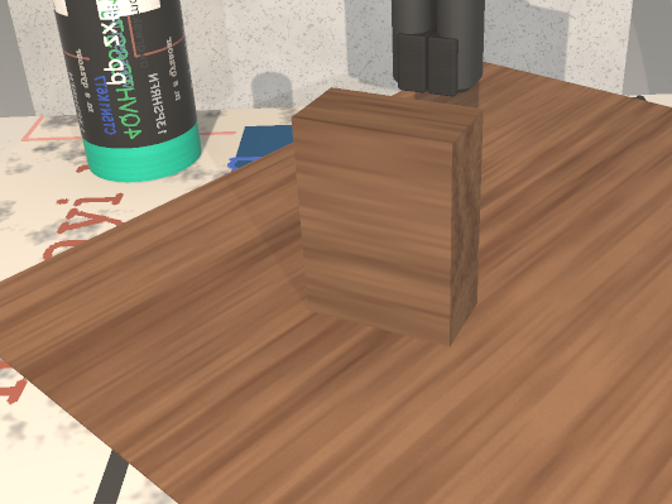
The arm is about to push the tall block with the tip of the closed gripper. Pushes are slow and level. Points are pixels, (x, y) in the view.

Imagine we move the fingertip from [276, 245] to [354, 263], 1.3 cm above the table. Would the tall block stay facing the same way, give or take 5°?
Yes.
